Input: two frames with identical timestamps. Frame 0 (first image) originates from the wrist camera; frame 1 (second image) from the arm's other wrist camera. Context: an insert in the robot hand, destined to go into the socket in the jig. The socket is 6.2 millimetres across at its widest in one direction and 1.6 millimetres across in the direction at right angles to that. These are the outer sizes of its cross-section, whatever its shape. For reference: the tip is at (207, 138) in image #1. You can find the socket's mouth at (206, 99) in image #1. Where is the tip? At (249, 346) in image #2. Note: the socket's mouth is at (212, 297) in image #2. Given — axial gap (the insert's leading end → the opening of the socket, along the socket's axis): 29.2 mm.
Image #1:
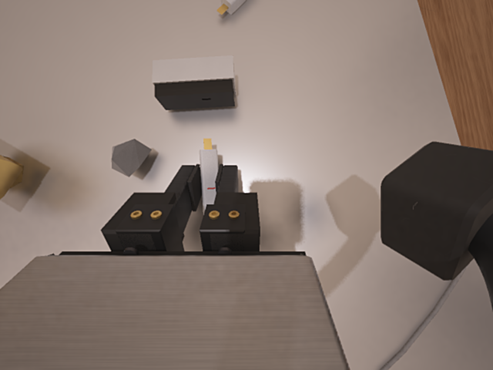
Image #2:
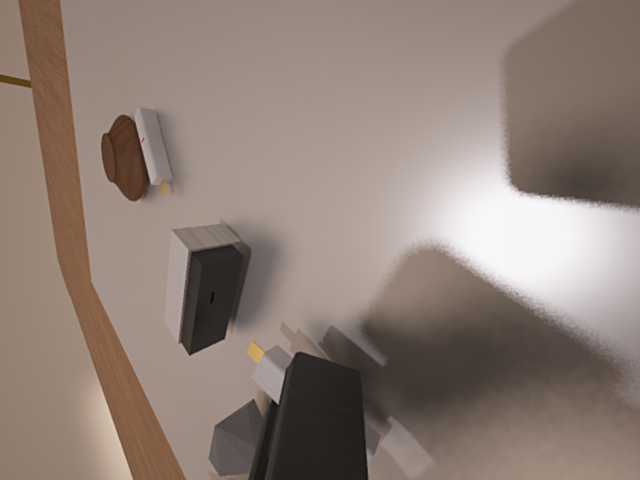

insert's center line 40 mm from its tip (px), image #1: (211, 196)
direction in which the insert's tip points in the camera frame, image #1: [-0.07, -1.00, 0.00]
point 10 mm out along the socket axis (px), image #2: (224, 312)
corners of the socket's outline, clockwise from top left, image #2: (212, 292), (215, 291), (213, 302), (210, 303)
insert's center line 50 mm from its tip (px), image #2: (361, 451)
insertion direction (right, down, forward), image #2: [-0.70, -0.51, 0.50]
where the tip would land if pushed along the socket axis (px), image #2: (211, 298)
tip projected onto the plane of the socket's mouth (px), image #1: (206, 98)
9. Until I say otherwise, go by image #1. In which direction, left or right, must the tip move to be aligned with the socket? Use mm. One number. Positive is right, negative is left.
0
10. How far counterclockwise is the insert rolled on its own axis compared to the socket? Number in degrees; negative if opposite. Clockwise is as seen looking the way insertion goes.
-16
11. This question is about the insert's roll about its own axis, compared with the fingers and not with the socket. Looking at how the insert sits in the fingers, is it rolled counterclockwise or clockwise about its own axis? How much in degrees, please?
clockwise, 16°
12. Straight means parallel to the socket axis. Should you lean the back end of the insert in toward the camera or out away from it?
toward
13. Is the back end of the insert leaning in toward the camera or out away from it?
away
